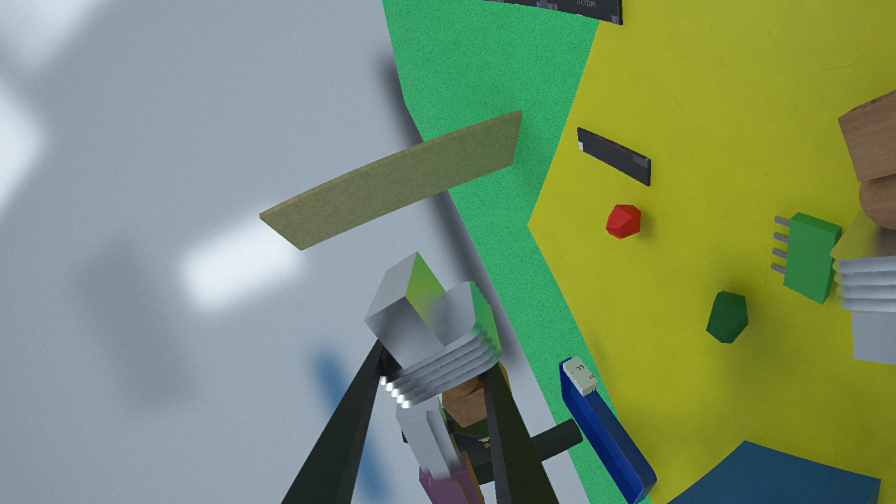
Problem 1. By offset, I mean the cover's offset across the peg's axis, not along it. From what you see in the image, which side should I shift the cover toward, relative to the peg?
The left
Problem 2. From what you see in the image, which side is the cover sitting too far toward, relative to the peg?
The right
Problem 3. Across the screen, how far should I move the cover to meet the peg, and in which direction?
35.9 mm to the left
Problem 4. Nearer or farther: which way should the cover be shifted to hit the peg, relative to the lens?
Farther
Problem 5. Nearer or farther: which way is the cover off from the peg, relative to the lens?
Nearer
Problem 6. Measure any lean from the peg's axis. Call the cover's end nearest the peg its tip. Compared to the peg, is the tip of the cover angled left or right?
Right.
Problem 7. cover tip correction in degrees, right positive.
-18
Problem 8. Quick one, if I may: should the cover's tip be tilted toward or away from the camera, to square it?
Away
